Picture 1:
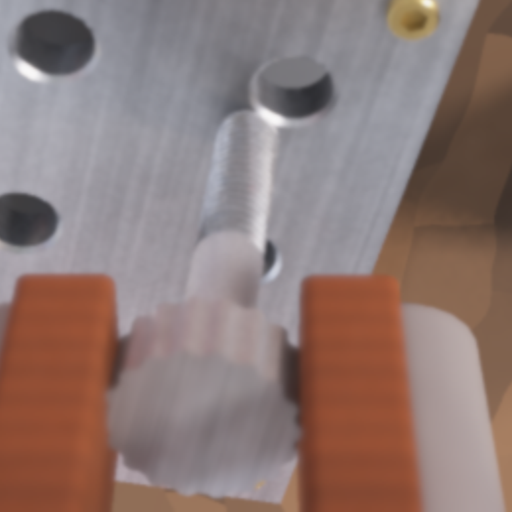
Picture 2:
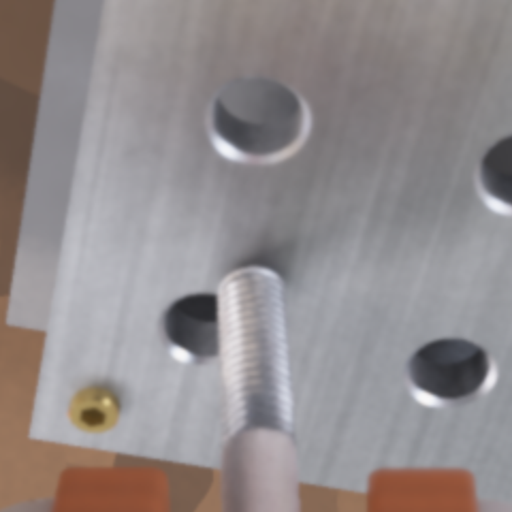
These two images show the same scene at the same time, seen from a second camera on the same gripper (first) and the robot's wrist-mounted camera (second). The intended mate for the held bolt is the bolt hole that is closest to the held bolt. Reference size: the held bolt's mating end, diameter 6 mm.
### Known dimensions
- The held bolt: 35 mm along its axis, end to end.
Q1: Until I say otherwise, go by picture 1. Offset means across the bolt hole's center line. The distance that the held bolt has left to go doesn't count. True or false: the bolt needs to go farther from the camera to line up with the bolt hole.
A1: False
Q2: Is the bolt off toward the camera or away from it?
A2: away
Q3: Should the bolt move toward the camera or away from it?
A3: toward
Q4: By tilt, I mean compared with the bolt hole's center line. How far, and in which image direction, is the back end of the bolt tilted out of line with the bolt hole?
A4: 5° to the left
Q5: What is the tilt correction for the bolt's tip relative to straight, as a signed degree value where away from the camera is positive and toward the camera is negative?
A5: -5°
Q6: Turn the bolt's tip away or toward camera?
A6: toward
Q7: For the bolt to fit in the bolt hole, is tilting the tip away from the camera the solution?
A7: No
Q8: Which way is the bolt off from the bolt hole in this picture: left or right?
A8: left
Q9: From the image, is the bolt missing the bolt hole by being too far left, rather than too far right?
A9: Yes
